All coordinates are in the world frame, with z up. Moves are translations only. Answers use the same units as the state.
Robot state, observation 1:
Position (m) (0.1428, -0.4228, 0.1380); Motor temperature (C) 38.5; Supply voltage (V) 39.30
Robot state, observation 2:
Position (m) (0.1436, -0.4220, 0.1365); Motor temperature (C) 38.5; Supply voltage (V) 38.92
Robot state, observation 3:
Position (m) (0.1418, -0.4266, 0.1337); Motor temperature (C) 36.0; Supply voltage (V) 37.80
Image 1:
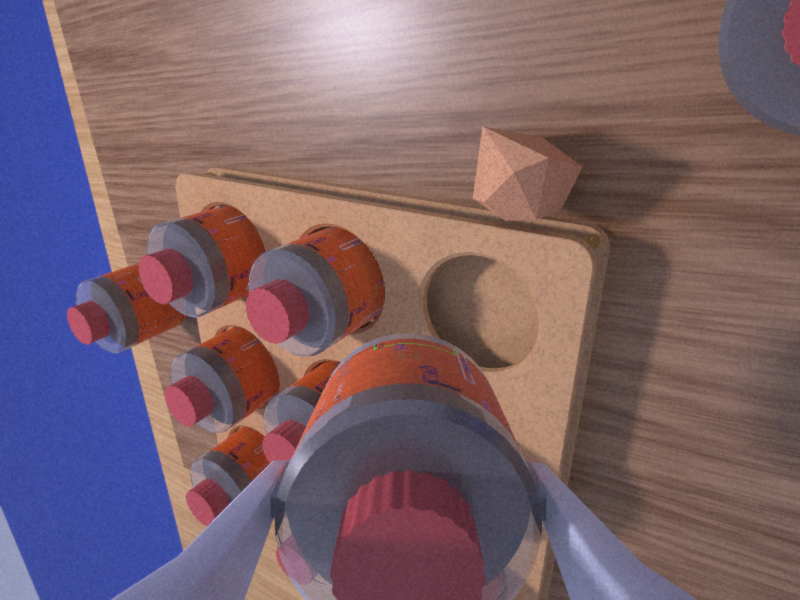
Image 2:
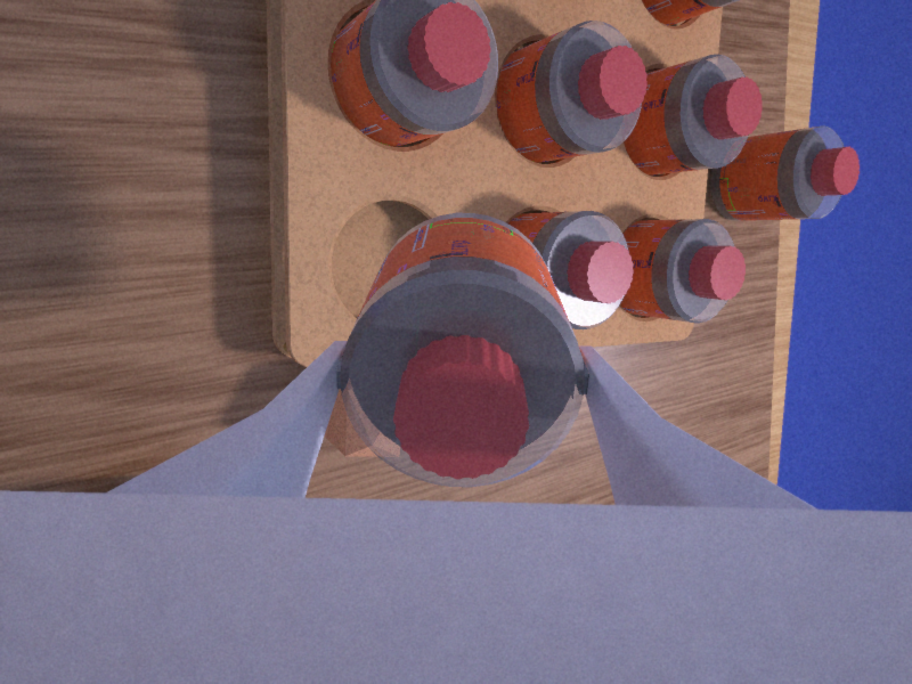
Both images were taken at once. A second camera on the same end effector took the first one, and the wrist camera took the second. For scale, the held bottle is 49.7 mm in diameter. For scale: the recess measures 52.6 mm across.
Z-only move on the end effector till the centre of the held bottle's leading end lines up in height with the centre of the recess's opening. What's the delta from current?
(0.0000, 0.0000, -0.0799)
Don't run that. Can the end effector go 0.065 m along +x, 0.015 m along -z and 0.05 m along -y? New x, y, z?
(0.2068, -0.4766, 0.1187)
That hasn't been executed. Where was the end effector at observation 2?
(0.1436, -0.4220, 0.1365)
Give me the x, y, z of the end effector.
(0.1418, -0.4266, 0.1337)
